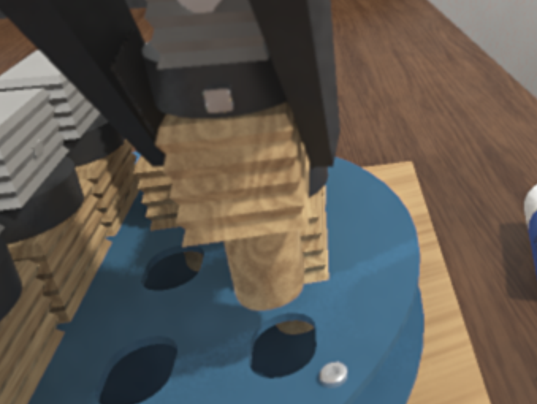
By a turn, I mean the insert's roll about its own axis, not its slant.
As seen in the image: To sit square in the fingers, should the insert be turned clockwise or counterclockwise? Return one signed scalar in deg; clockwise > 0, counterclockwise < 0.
+14
